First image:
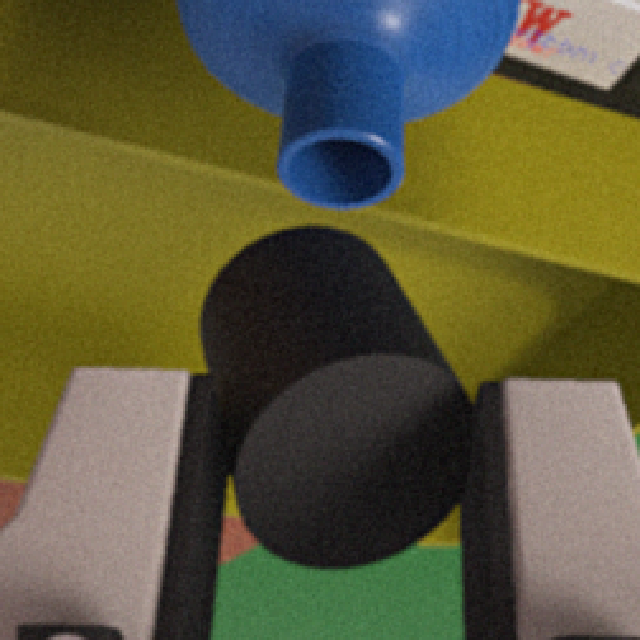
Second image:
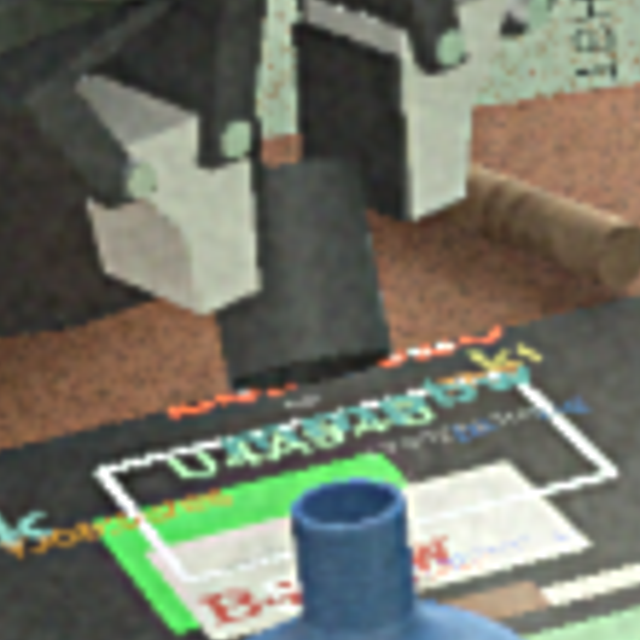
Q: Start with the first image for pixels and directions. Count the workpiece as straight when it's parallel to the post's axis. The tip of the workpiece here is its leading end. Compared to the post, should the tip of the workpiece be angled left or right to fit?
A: Right.

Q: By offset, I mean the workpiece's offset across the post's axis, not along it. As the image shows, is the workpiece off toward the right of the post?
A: No

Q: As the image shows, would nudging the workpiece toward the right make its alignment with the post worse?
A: No

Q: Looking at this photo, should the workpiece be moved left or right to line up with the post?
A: It should be moved right.

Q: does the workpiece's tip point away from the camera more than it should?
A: yes
